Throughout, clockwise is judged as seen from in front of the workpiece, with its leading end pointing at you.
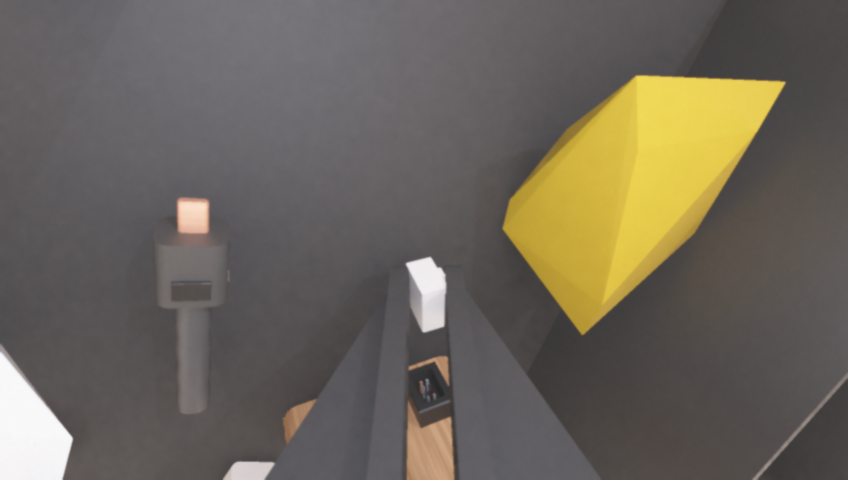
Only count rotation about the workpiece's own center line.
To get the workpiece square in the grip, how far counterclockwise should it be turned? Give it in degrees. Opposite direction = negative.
+20
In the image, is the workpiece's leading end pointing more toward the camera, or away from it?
Away
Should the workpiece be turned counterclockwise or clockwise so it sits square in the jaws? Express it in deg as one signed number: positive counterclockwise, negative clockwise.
+20
